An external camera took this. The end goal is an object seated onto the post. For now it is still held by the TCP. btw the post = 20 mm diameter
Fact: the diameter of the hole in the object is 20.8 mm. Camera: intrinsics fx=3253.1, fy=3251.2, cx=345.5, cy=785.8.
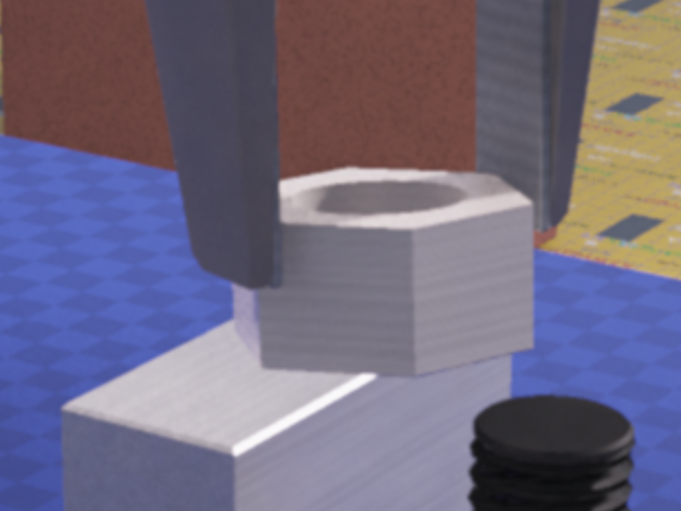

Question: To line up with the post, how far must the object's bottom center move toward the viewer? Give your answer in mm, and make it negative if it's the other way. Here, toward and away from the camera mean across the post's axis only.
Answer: 0.7
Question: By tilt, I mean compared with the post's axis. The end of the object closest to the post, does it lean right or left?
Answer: It leans right.
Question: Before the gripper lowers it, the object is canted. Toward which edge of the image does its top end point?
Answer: Left
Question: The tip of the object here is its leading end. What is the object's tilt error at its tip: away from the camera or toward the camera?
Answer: The tip is off by 7° toward the camera.
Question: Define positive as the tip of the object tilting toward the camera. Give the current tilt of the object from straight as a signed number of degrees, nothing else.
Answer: 7
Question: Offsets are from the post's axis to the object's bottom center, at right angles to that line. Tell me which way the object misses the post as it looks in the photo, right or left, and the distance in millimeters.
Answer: Left, 20.6 millimeters
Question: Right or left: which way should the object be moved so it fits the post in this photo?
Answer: right
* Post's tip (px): (553, 422)
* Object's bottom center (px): (381, 341)
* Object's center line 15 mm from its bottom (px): (379, 214)
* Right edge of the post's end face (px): (630, 425)
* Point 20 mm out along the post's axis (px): (561, 261)
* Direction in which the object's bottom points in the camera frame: [0.03, 0.93, 0.36]
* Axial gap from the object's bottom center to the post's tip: 9.3 mm
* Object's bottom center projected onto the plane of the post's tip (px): (380, 414)
